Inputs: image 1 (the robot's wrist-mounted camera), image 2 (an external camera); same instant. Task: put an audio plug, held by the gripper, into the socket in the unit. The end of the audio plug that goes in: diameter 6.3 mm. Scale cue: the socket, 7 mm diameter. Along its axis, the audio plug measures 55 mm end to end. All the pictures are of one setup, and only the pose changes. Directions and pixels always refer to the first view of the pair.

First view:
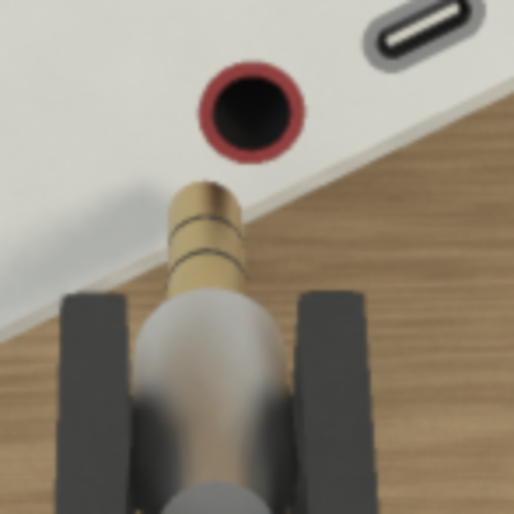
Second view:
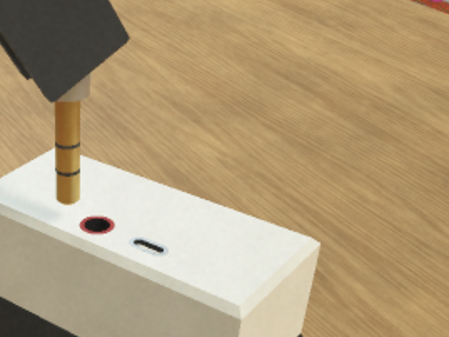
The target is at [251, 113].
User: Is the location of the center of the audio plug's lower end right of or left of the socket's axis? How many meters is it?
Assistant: Left, 0.0047 m
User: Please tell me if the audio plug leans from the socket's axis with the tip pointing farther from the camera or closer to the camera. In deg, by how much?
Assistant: 0°

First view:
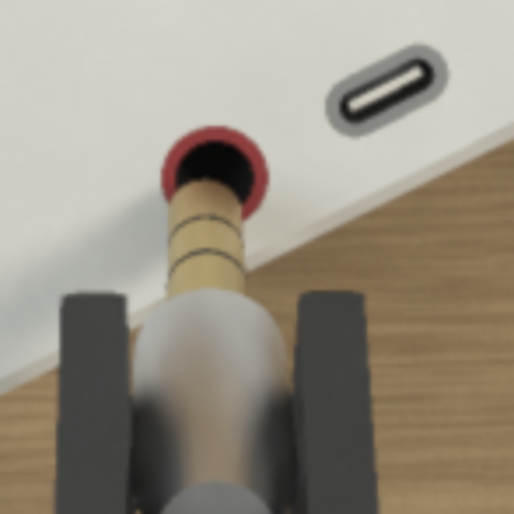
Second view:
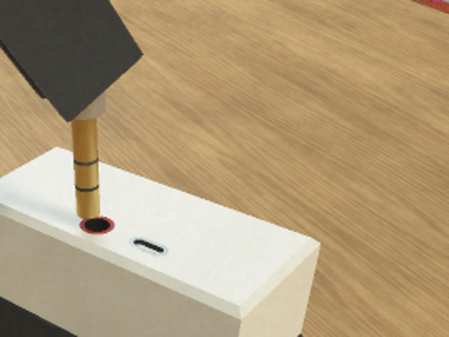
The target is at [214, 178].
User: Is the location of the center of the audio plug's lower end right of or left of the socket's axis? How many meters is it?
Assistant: Left, 0.0012 m
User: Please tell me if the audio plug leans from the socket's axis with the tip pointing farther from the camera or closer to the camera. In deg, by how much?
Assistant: Closer, 3°

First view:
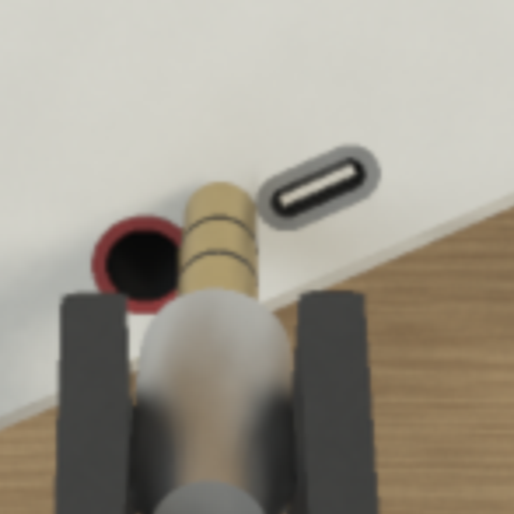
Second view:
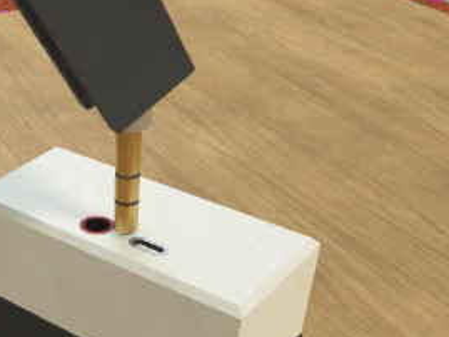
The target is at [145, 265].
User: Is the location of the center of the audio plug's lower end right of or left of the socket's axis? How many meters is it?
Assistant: Right, 0.0066 m
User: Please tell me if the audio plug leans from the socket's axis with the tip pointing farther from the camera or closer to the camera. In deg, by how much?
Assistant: 0°
